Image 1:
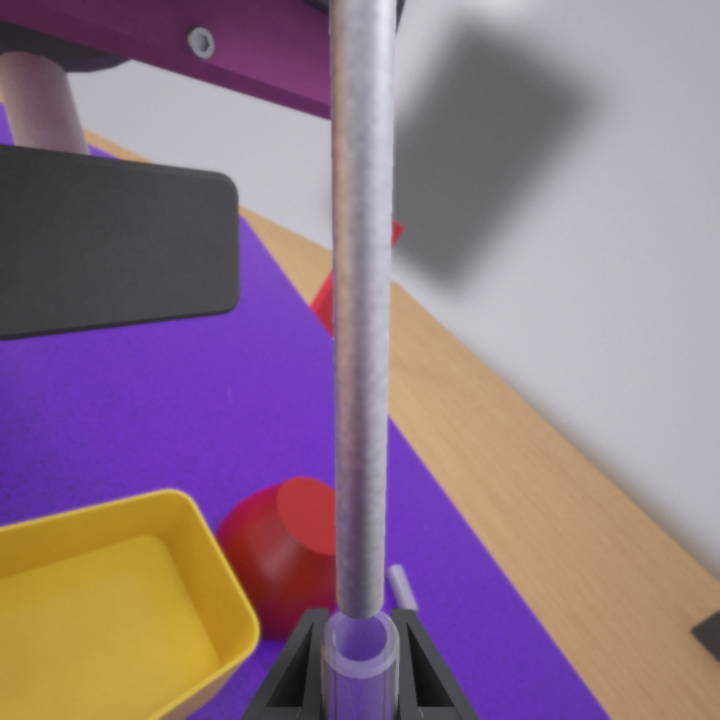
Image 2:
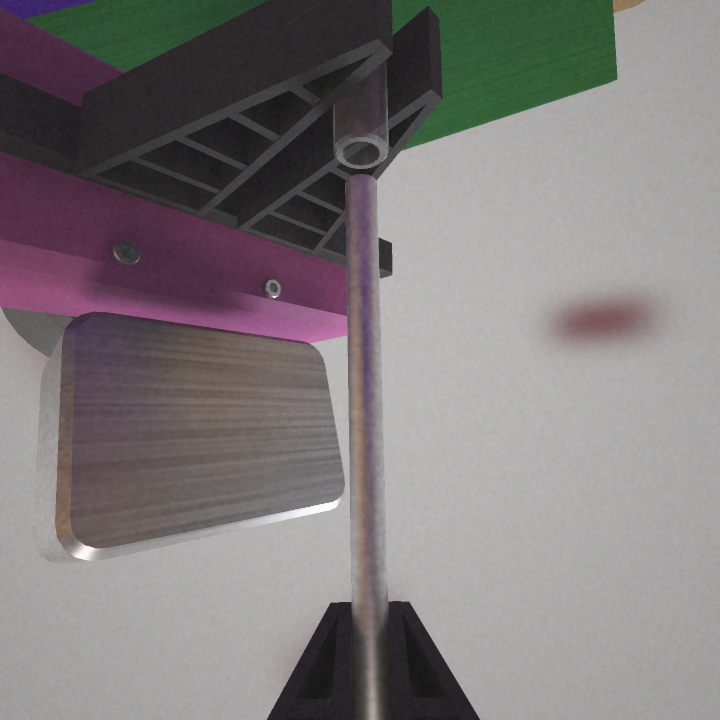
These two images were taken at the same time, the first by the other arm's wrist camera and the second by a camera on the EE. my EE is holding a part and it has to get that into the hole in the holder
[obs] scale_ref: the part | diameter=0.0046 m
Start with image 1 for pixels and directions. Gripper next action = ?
It's lined up and straight, so slide it straight in.
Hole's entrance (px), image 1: [359, 635]
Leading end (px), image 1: [359, 599]
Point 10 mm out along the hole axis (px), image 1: [359, 551]
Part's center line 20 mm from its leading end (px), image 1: [360, 408]
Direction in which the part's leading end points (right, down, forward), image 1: [0.00, 0.97, 0.25]
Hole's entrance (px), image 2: [361, 153]
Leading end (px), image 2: [360, 183]
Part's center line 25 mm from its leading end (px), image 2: [364, 354]
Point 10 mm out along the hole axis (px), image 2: [362, 218]
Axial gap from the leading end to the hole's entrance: 4.6 mm
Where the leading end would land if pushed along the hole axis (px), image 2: [360, 154]
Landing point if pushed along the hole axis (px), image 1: [359, 636]
